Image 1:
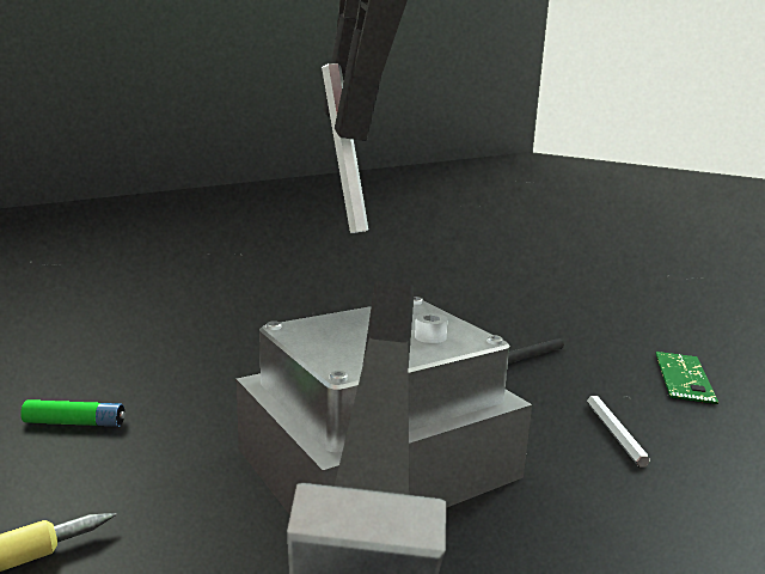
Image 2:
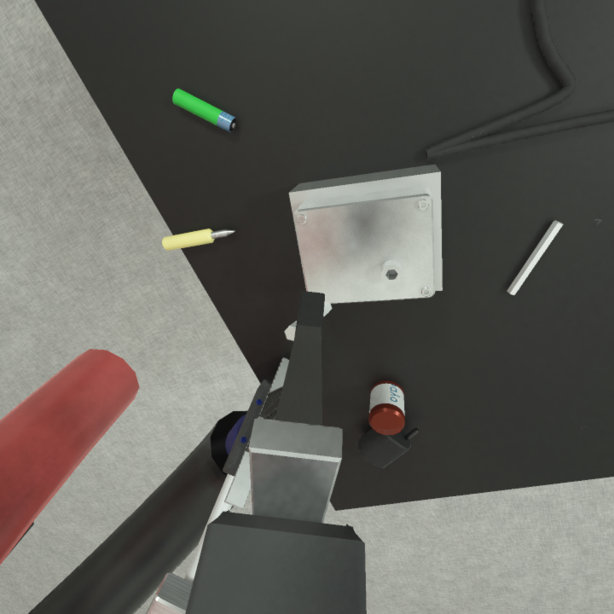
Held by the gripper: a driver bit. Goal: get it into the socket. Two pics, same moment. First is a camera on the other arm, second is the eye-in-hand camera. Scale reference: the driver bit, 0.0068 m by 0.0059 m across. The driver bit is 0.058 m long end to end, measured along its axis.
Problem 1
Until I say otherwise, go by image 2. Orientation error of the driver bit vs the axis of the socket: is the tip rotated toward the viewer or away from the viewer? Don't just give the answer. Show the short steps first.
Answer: Tip at (326, 306)
50 mm back along its center line: (297, 329)
If it were straight, that would be at (309, 359)
The difference has a component of 25.3 px toward the viewer
At about 1.96 px/mm, that's 25.3 / 1.96 = 12.9 mm
Its tail end leans asin(12.9 / 50) = 15° that way, so its tip points away from the viewer
Answer: away
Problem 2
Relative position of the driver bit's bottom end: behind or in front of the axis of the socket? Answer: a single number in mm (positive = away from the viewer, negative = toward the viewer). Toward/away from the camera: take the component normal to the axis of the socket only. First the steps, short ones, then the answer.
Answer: Image 2: tip at (326, 306), socket at (391, 274)
Image 1: tip at (359, 232), socket at (431, 318)
Let g be the gap along the axis, d the offset away from image 2's camera, and s the offset to the right in image 2
s ≈ -33.7 mm
In image 2 it looks 16.8 mm out along the axis: 0.38 g + 0.91 d + 0.17 s = 16.8
In image 1 it looks 28.8 mm out along the axis: 0.94 g - 0.31 d + 0.14 s = 28.8
Solving: g = 38.5 mm, d = 8.7 mm
Answer: 8.7
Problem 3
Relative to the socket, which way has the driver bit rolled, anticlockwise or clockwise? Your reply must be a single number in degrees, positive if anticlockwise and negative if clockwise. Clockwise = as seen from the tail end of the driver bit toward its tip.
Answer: -16
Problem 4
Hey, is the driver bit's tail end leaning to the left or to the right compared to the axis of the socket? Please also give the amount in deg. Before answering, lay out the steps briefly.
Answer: Tip at (326, 306)
50 mm back along its center line: (297, 329)
If it were straight, that would be at (309, 359)
The difference has a component of 14.8 px to the left
At about 2.34 px/mm, that's 14.8 / 2.34 = 6.3 mm
Its tail end leans asin(6.3 / 50) = 7° that way, so its tip points to the right
Answer: 7° left
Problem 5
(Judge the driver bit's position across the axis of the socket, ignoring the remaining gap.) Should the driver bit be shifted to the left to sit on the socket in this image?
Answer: No
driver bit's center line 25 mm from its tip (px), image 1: (347, 161)
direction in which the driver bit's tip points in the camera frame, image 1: [0.16, 0.98, 0.11]
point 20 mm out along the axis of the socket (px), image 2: (391, 288)
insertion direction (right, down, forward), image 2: [0.19, -0.45, 0.87]
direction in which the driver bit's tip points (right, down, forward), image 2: [0.28, -0.19, 0.94]
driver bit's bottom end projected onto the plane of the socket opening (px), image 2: (335, 279)
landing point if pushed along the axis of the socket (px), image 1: (356, 333)
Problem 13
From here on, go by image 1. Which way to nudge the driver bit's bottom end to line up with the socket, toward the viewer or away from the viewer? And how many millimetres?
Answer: 19.8 mm away
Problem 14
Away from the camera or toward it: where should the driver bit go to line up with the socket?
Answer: Away from it
